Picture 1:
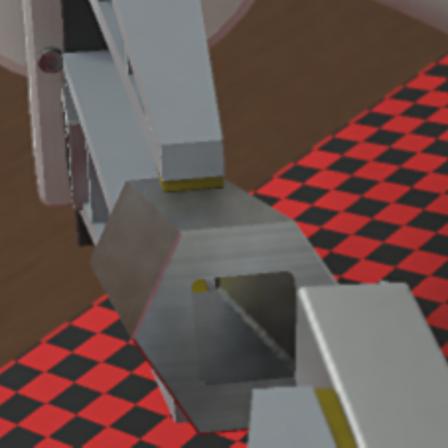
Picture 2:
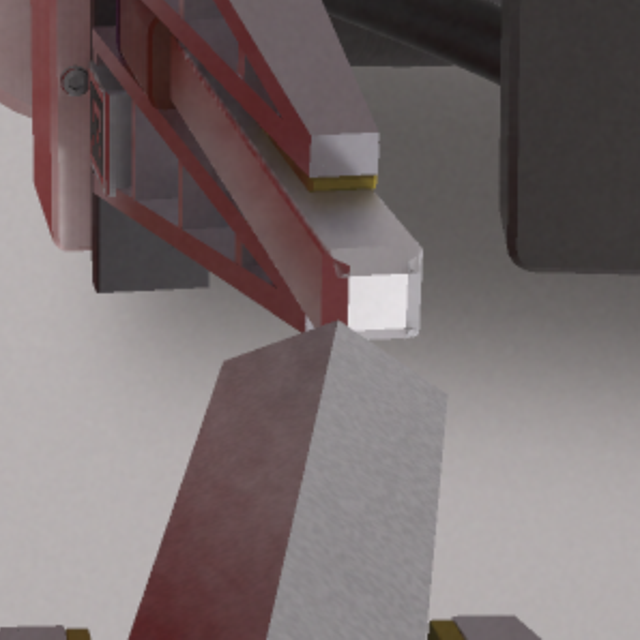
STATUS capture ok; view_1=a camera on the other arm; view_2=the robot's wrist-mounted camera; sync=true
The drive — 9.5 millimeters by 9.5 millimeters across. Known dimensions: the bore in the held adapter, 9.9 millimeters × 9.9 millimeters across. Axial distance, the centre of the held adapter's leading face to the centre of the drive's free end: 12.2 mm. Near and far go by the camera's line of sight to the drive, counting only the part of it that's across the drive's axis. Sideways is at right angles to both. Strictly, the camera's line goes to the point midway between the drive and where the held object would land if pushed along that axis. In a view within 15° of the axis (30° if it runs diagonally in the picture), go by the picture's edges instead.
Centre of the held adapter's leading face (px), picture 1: [247, 328]
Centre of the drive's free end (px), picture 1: [346, 321]
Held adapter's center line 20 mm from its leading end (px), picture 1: [214, 293]
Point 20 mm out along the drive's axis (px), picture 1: [300, 211]
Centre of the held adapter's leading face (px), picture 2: [329, 432]
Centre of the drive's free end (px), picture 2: [377, 302]
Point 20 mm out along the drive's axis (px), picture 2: [450, 402]
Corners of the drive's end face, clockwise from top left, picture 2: [337, 266], [420, 261], [417, 338], [335, 342]
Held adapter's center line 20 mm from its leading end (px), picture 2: [303, 556]
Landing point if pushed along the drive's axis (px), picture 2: [293, 369]
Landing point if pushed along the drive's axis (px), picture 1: [270, 403]
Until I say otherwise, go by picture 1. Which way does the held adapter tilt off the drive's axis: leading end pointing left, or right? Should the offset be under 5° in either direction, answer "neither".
Right
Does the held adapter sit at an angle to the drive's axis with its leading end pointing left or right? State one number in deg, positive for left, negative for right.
-7
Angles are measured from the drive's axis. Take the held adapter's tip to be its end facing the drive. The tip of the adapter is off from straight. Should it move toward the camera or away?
away
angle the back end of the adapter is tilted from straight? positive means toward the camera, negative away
-20°
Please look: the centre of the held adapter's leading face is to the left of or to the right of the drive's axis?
Left
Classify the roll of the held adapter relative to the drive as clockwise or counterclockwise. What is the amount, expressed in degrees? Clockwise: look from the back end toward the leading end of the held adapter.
2° clockwise
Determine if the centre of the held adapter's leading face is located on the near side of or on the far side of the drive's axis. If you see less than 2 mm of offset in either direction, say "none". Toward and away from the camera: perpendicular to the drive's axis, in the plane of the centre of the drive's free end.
Far side
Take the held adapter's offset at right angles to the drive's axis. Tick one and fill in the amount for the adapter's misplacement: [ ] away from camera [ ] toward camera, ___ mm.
Away from camera, 5.3 mm
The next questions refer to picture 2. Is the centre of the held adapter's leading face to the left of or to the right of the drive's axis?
Left
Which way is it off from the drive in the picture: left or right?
Left
